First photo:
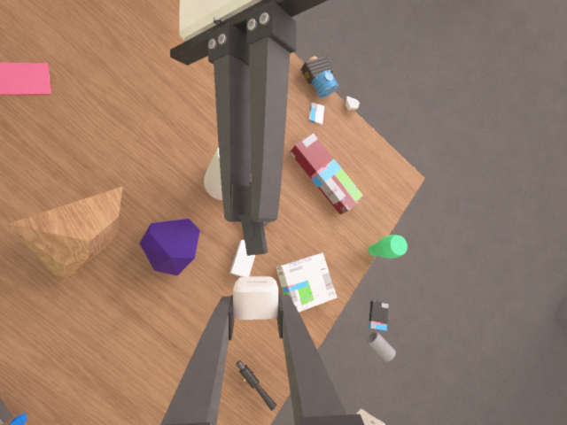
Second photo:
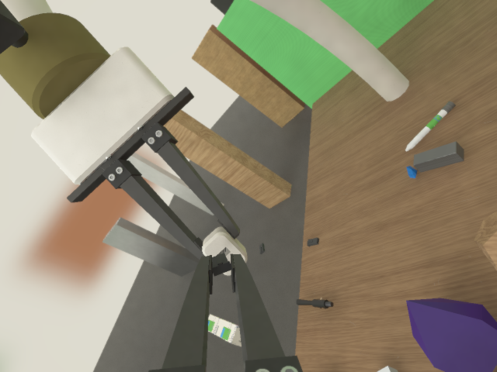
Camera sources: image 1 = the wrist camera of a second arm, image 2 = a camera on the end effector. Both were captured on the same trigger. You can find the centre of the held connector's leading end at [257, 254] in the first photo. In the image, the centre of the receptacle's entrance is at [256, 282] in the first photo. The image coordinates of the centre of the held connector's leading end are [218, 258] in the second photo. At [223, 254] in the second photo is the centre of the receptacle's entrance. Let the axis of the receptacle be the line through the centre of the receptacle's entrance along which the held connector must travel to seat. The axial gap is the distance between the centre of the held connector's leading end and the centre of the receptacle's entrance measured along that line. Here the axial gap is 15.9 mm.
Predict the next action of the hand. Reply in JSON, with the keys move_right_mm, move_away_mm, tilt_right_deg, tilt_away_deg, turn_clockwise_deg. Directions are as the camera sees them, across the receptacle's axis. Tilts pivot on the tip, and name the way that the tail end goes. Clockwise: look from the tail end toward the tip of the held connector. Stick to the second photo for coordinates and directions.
{"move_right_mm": 3.5, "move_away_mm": 3.3, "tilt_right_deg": -7, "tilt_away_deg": 6, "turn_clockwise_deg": -26}

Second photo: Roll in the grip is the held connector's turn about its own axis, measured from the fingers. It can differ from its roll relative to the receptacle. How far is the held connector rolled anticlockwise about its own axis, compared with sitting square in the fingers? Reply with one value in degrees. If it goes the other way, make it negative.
16

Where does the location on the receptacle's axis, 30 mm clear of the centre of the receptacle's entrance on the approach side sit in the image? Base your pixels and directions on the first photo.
[256, 228]

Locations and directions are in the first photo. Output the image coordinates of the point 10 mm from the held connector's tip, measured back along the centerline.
[254, 236]

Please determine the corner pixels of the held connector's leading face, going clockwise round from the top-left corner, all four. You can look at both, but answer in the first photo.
[246, 256], [250, 254], [268, 252], [264, 254]

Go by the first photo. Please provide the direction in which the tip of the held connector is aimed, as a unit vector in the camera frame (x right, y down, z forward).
[0.16, 0.99, 0.00]

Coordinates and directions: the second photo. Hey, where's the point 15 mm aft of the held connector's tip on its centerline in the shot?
[220, 265]

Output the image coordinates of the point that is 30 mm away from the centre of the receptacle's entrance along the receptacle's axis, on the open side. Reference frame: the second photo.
[223, 271]

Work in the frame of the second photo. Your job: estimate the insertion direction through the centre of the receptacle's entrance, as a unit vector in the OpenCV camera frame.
[-0.09, -0.15, 0.98]

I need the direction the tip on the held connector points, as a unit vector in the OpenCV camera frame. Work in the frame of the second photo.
[-0.21, -0.04, 0.98]

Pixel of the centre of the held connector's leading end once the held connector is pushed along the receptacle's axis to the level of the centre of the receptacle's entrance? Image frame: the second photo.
[218, 250]

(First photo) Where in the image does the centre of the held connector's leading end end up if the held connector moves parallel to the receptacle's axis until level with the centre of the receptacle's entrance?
[257, 283]
